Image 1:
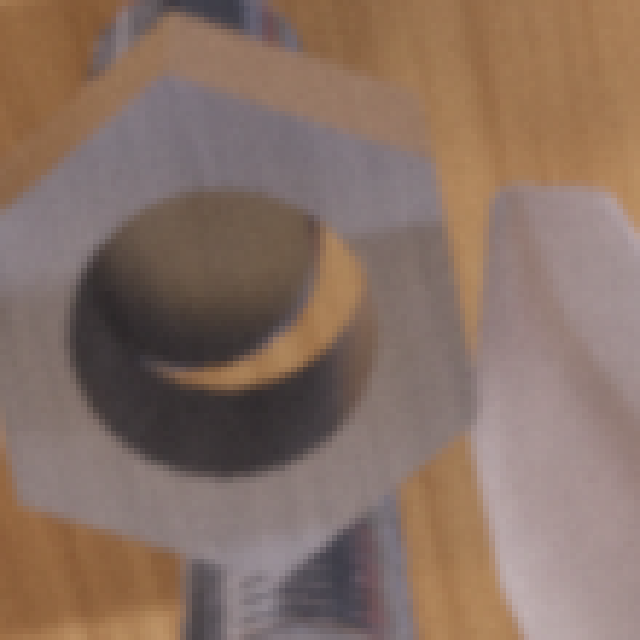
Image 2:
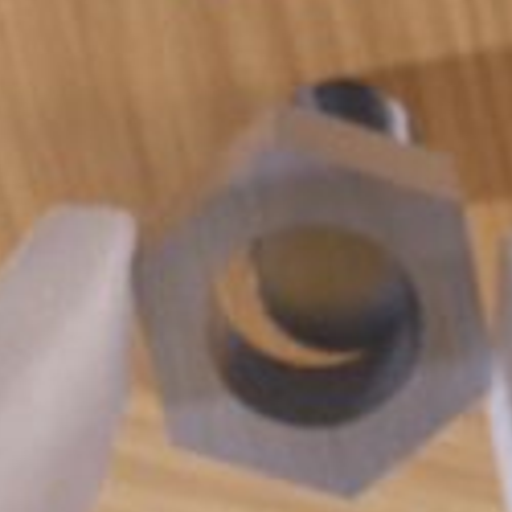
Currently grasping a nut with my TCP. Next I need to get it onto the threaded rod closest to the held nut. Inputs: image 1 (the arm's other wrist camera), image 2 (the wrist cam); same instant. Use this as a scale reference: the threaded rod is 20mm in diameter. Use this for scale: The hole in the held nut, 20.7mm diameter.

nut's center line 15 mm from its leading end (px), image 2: [313, 321]
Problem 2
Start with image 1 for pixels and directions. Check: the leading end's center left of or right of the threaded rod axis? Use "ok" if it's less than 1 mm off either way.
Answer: right
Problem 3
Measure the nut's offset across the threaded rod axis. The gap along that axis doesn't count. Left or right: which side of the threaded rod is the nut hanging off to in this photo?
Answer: right
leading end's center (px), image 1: [225, 254]
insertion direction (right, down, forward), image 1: [-0.01, -0.34, 0.94]
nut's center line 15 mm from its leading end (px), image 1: [222, 326]
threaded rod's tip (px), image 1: [187, 252]
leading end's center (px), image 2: [315, 271]
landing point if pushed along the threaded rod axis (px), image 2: [315, 270]
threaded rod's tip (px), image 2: [342, 271]
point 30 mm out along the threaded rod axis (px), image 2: [343, 380]
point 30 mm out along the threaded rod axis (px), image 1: [175, 408]
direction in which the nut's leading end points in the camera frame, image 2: [-0.01, -0.34, 0.94]
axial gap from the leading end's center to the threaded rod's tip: 0.2 mm
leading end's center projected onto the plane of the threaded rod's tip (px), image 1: [225, 253]
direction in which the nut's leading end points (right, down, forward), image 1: [-0.01, -0.34, 0.94]
